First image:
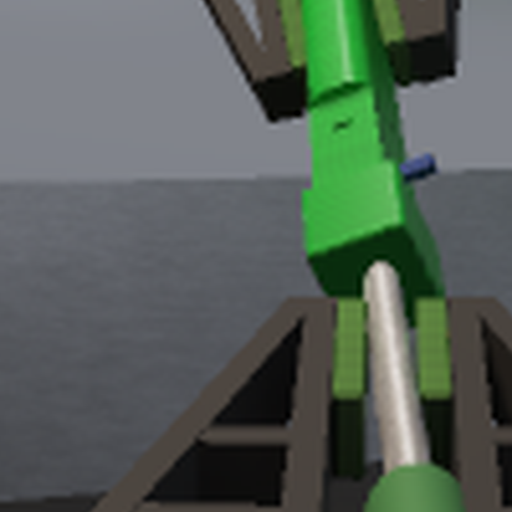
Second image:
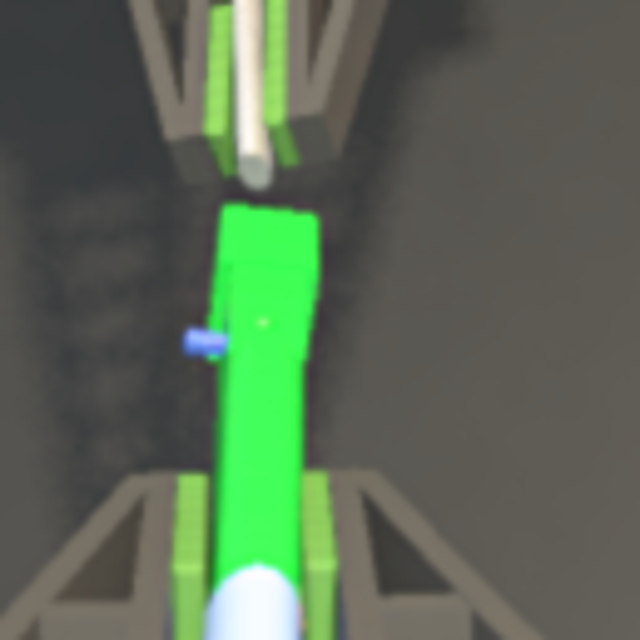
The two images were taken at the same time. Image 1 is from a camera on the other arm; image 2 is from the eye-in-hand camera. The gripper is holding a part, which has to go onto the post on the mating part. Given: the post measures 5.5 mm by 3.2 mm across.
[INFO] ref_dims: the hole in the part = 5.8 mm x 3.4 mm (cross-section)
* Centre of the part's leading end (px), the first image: [378, 287]
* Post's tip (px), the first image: [381, 292]
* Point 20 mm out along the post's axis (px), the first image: [370, 218]
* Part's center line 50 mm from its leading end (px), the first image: [344, 18]
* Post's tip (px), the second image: [254, 170]
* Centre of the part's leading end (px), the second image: [263, 259]
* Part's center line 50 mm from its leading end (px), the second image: [252, 578]
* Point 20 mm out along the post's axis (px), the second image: [260, 315]
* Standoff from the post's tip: 9.8 mm
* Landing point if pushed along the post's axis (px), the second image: [260, 191]
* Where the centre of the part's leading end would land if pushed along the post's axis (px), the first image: [384, 327]
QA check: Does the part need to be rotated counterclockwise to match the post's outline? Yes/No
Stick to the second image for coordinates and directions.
Yes
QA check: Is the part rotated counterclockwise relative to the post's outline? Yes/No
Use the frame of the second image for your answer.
No
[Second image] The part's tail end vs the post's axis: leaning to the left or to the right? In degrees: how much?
Left, 2 degrees
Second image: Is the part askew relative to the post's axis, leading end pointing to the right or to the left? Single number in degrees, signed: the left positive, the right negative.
-2
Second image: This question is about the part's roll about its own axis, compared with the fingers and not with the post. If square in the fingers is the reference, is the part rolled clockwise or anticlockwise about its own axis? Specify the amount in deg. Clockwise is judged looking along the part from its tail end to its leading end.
Clockwise, 8 degrees
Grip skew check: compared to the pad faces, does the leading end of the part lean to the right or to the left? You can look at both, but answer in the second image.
Right
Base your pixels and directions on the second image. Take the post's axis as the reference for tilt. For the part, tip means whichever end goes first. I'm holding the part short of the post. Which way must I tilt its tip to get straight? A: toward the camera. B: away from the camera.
A
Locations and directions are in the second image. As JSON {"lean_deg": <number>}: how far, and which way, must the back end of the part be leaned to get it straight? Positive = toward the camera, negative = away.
{"lean_deg": -16}
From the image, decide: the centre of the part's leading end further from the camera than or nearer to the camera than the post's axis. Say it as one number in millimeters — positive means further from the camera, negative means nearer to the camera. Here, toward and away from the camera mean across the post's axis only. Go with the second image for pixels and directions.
3.2
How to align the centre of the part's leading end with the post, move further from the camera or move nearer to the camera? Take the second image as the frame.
Nearer
